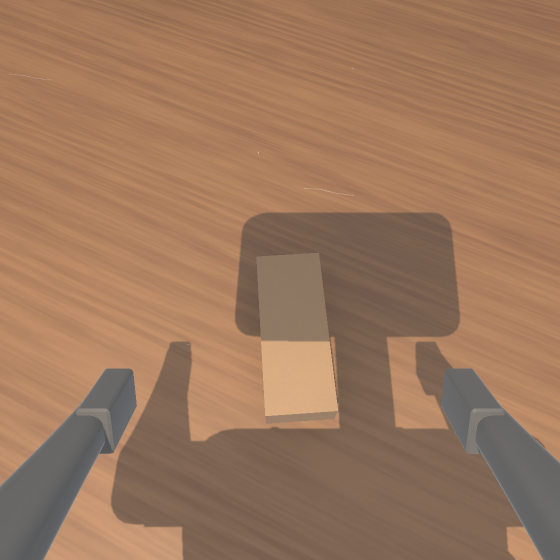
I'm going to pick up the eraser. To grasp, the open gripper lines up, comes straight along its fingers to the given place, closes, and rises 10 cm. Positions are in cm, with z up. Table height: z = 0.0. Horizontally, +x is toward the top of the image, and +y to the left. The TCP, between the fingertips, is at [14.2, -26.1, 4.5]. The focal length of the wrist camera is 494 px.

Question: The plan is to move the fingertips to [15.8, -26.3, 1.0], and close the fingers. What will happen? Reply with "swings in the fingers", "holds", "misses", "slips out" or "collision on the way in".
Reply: holds

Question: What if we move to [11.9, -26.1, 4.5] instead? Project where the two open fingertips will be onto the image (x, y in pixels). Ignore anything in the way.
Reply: [121, 491] and [457, 492]

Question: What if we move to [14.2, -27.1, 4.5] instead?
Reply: [177, 387] and [484, 387]

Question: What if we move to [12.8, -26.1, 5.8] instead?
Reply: [110, 440] and [470, 440]

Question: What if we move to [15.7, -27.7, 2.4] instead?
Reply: [216, 354] and [467, 354]
